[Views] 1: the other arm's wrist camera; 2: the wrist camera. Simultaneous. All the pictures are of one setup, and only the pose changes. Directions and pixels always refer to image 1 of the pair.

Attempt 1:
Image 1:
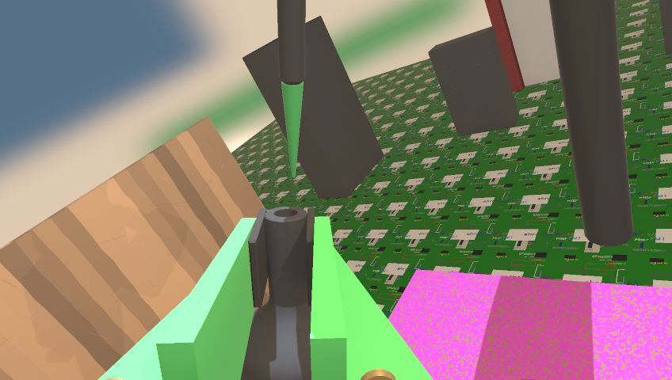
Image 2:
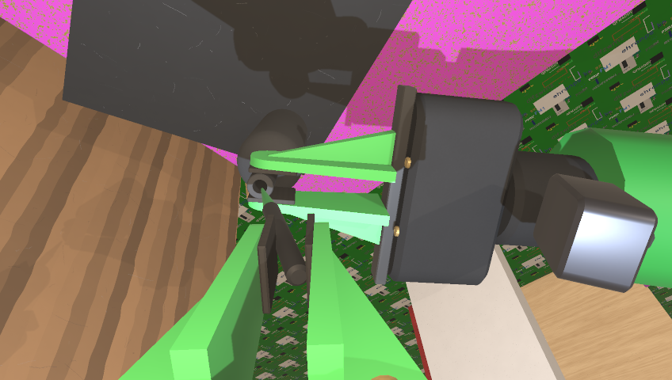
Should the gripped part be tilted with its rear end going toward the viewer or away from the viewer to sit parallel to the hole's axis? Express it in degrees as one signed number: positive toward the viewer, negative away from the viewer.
-14

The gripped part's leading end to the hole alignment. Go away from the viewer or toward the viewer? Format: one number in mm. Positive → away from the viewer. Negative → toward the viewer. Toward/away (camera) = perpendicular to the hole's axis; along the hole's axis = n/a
2.6

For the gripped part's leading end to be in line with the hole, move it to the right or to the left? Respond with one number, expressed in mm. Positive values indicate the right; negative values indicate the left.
-2.6

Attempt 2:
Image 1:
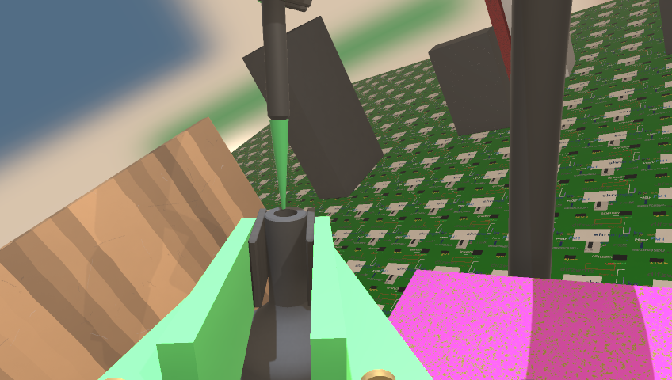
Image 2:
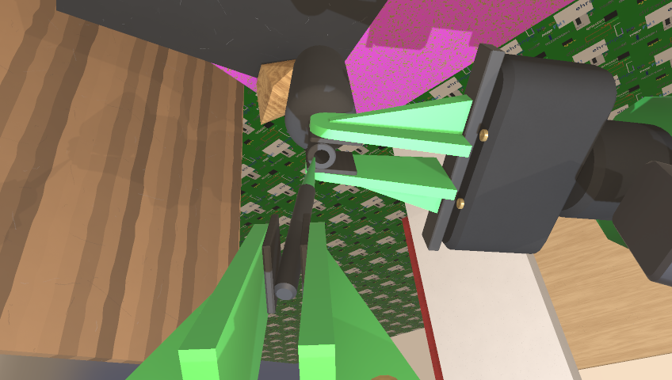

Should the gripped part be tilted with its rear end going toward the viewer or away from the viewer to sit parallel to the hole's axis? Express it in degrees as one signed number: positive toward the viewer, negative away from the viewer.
5

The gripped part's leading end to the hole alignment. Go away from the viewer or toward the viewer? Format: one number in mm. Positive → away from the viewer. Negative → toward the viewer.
-3.0

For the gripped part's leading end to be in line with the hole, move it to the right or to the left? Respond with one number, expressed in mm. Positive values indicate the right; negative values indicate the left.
0.5
